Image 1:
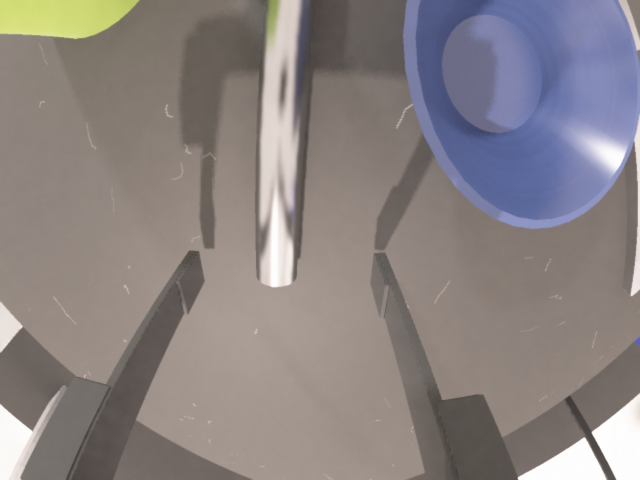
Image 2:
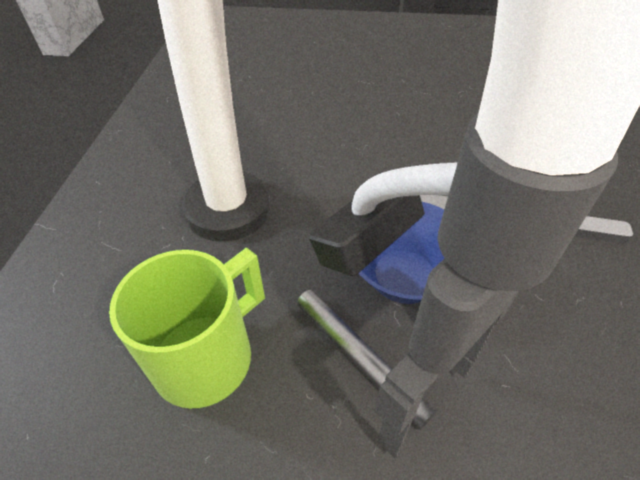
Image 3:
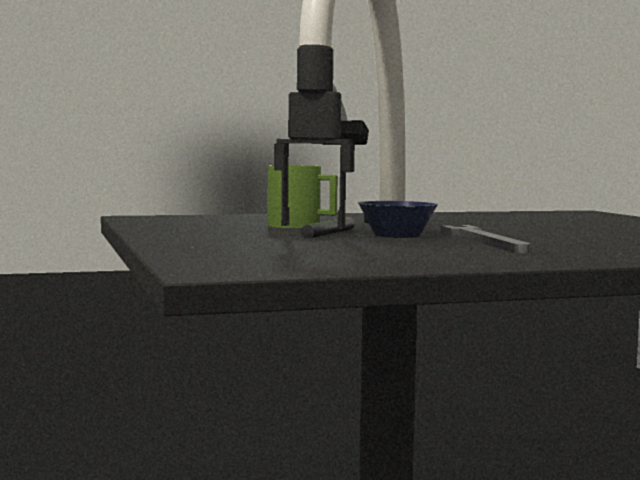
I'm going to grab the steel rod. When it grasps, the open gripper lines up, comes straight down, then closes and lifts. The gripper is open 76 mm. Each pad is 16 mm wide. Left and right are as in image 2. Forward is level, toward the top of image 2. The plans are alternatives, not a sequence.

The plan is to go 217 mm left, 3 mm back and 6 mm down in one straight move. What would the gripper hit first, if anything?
The steel rod

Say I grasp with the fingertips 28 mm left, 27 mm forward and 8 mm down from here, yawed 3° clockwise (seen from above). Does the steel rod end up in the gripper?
Yes.

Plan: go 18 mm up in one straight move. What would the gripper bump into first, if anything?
Nothing

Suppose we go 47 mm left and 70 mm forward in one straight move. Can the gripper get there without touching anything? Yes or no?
No

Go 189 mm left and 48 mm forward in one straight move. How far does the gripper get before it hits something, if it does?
About 61 mm
